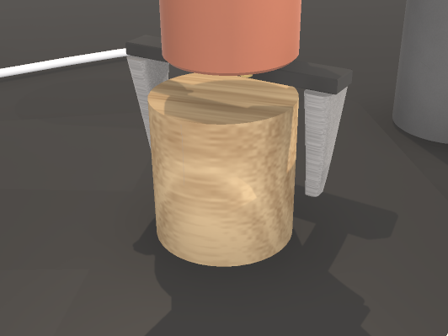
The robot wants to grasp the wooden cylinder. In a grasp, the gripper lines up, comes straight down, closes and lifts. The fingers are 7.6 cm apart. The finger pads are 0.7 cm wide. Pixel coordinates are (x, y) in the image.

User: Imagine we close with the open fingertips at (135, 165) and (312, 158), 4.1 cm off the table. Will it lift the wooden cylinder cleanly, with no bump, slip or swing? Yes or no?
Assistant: Yes
